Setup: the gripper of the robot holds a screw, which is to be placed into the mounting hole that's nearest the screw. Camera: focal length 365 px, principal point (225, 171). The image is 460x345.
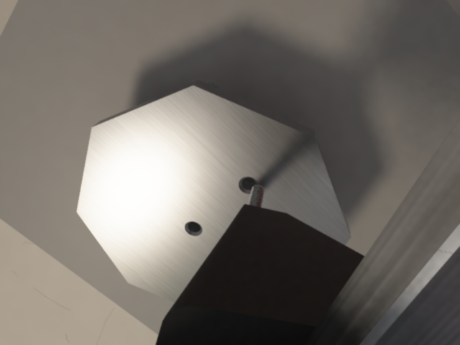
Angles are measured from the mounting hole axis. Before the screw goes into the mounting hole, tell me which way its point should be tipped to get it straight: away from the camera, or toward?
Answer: Toward

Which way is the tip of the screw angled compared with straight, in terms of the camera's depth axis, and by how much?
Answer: Away from the camera, 8°

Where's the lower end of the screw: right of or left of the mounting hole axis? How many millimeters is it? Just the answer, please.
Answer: 3 mm right

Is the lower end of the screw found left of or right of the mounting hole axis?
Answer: right

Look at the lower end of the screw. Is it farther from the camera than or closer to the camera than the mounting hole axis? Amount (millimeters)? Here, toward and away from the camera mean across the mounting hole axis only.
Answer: 0 mm
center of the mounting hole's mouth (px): (248, 185)
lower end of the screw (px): (258, 189)
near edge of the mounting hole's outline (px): (250, 179)
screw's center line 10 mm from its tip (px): (255, 204)
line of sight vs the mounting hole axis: 33°
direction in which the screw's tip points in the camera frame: [0.17, -0.37, 0.91]

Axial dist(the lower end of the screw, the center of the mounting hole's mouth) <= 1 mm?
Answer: yes
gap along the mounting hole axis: 0 mm
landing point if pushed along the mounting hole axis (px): (258, 189)
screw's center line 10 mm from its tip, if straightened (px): (254, 208)
